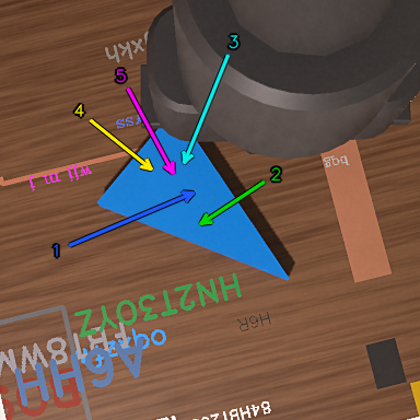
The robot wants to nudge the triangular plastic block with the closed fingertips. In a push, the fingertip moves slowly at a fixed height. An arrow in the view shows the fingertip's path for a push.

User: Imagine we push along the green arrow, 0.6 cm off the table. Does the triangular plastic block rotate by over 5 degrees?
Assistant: Yes
